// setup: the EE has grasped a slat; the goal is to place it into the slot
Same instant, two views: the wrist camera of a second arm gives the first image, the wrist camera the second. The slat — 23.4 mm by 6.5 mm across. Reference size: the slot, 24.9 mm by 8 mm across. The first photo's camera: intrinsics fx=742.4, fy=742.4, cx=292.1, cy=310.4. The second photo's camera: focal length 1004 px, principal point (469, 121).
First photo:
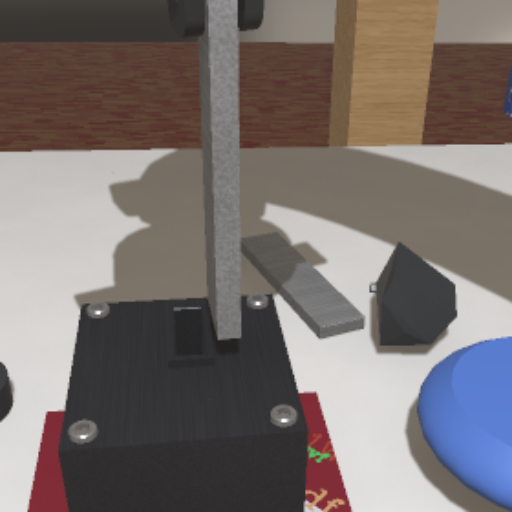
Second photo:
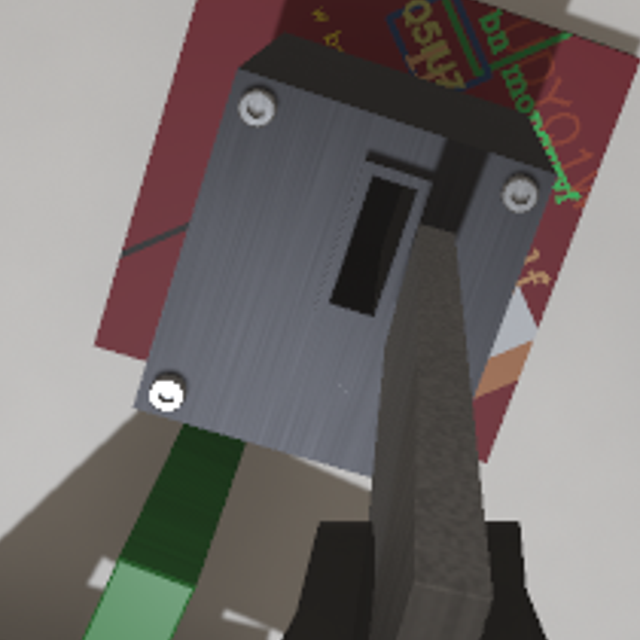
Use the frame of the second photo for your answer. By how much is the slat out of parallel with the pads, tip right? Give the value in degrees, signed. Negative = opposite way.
-3

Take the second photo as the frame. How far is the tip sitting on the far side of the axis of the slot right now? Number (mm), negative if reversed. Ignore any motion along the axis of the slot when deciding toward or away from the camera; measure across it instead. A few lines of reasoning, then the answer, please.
The second photo: tip at (419, 289), slot at (372, 247)
The first photo: tip at (223, 317), slot at (189, 330)
Let g be the gap along the axis, d the offset away from the second photo's camera, and s the offset to the right in the second photo
s ≈ 9.0 mm
In the second photo it looks 6.1 mm out along the axis: 0.32 g + 0.94 d - 0.07 s = 6.1
In the first photo it looks 3.1 mm out along the axis: 0.84 g - 0.53 d + 0.13 s = 3.1
Solving: g = 5.6 mm, d = 5.2 mm
=> 5.2

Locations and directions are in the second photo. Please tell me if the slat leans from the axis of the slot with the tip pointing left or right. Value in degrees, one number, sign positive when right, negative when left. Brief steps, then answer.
Tip at (419, 289)
50 mm back along its center line: (417, 426)
If it were straight, that would be at (415, 430)
The difference has a component of 1.5 px right
At about 7.81 px/mm, that's 1.5 / 7.81 = 0.2 mm
Its tail end leans asin(0.2 / 50) = 0° that way
=> 0

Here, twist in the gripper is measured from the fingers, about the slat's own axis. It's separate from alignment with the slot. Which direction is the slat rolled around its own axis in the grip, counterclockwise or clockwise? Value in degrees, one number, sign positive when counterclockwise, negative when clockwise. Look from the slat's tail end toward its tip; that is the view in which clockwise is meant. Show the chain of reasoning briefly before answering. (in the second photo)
Across its tip, its midline runs from (401, 285) to (437, 294)
Square in the fingers, that would run from (401, 290) to (437, 289)
So it's rolled about 16° clockwise
=> -16

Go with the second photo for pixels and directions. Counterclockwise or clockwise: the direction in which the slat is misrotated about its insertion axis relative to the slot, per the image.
counterclockwise

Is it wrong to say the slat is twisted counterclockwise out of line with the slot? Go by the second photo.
No

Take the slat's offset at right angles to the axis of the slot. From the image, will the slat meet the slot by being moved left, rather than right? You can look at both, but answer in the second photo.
Yes

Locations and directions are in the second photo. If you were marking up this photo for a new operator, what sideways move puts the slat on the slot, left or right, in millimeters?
Left, 9.0 mm
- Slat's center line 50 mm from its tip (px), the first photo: (219, 148)
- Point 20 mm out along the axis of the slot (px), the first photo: (185, 270)
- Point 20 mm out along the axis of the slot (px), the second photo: (366, 286)
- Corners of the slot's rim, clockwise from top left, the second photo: (373, 176), (415, 190), (372, 315), (330, 302)
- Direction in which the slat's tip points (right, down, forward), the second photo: [-0.04, -0.18, 0.98]
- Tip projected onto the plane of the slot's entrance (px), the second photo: (419, 278)
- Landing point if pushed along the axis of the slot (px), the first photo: (224, 333)

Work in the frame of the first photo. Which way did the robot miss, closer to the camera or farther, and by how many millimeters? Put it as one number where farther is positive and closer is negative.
-2.7 mm

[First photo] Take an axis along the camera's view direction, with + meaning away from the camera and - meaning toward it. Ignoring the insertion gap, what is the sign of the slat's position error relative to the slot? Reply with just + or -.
-
